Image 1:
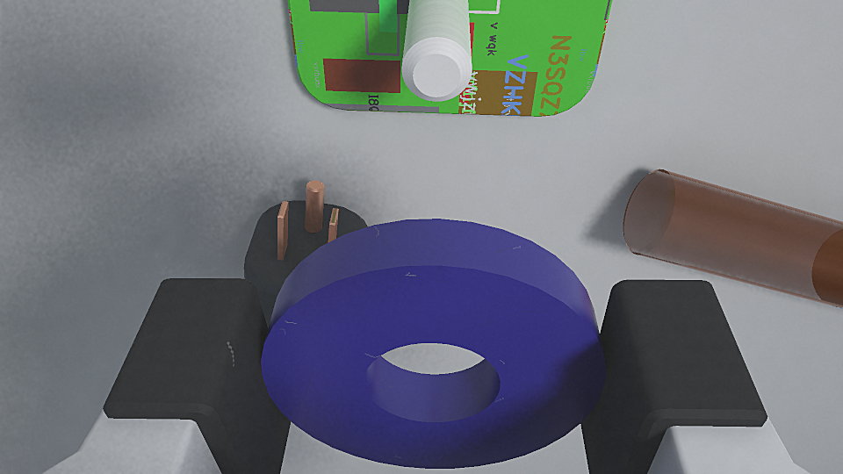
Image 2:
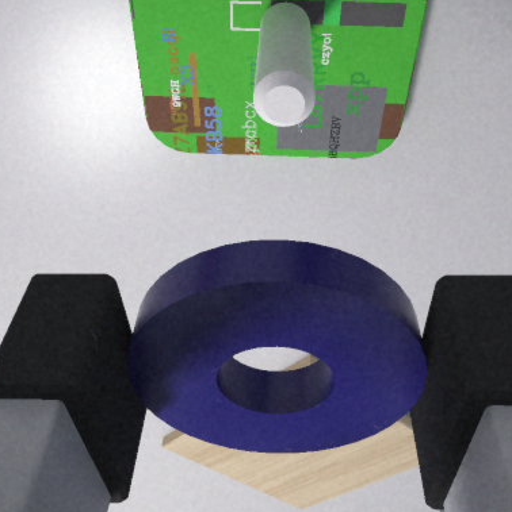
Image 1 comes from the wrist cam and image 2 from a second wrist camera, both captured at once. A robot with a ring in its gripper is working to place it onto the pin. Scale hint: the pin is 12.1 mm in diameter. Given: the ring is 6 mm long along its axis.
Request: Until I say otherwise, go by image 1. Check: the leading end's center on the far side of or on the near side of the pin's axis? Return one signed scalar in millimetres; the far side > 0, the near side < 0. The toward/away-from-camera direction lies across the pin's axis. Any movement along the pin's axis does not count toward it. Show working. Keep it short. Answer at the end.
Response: Image 1: leading end at (433, 336), pin at (436, 76)
Image 2: leading end at (276, 339), pin at (284, 104)
Let g be the gap along the axis, d the offset away from image 1's camera, and s the offset to the right in image 1
s ≈ 0.5 mm
In image 1 it looks 26.1 mm out along the axis: 0.47 g + 0.88 d = 26.1
In image 2 it looks 27.1 mm out along the axis: 0.49 g - 0.87 d - 0.01 s = 27.1
Solving: g = 55.4 mm, d = 0.1 mm
=> 0.1
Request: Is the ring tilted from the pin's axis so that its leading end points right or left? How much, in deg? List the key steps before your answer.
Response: Leading end at (433, 336)
10 mm back along its center line: (431, 423)
If it were straight, that would be at (431, 423)
The difference has a component of 0.0 px right
At about 10.91 px/mm, that's 0.0 / 10.91 = 0.0 mm
Its tail end leans asin(0.0 / 10) = 0° that way
=> 0 degrees
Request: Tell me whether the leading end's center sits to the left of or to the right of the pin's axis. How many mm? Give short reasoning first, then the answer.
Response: Leading end at (433, 336), pin at (436, 76)
Gap along the axis ≈ 55.7 mm
Pushed straight on, it lands at (439, 76)
Its miss has a component of 2.7 px right
Scale that way ≈ 5.92 px/mm
Offset = 2.7 / 5.92 = 0.5 mm
=> Right, 0.5 mm
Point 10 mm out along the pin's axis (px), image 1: (435, 106)
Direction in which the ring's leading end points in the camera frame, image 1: [0.03, -0.67, 0.74]
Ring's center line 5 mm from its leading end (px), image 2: (275, 375)
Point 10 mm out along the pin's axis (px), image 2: (283, 132)
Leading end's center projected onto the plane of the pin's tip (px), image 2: (281, 104)
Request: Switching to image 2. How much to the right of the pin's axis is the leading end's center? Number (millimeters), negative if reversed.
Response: -0.5
